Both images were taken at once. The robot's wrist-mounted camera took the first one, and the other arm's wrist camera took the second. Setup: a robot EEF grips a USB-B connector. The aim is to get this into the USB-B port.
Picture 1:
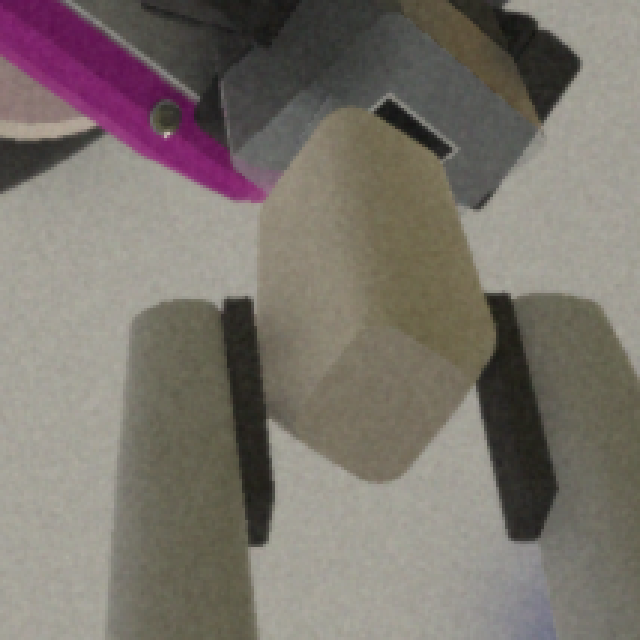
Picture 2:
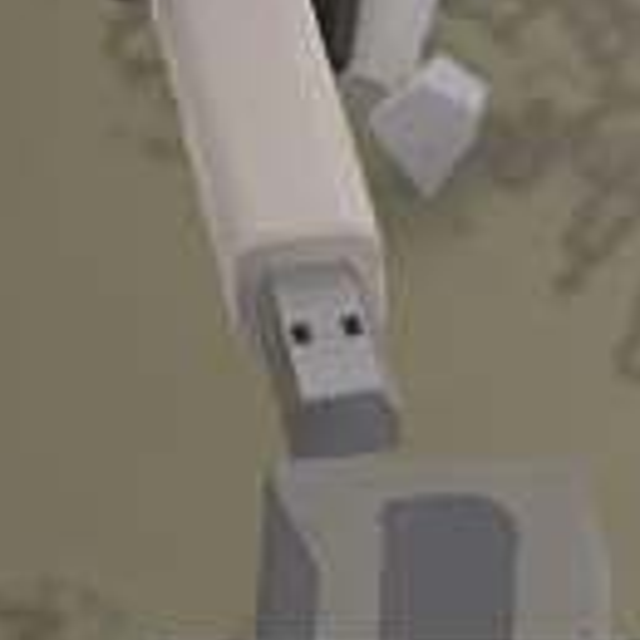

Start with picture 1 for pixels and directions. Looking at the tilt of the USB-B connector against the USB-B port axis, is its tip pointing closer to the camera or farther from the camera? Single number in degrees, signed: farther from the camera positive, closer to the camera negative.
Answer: 19
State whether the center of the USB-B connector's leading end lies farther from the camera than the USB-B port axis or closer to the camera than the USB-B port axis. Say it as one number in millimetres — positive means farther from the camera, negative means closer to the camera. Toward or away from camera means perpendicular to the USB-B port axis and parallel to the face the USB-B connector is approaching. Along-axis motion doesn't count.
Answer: -6.2
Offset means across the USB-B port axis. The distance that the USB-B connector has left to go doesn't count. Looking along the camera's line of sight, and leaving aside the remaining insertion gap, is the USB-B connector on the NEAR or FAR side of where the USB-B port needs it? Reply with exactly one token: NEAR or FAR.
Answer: NEAR
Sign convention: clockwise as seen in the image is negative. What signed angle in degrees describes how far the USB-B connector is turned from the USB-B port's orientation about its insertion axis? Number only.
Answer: 10
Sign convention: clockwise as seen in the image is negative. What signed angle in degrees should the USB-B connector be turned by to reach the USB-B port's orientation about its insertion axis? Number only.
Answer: -10
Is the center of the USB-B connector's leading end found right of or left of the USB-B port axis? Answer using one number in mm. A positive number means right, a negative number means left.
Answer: -3.8
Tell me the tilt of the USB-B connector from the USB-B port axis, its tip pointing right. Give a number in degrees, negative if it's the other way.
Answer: 1
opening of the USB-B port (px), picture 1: (388, 151)
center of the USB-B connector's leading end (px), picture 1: (343, 154)
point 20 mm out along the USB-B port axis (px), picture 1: (428, 290)
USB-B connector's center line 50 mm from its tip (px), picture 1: (378, 396)
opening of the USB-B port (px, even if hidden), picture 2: (447, 522)
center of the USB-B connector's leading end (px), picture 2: (346, 426)
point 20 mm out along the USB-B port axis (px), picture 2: (457, 266)
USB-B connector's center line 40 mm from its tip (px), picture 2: (233, 18)
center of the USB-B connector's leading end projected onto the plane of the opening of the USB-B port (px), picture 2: (341, 522)
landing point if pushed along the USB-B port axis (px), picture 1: (331, 107)
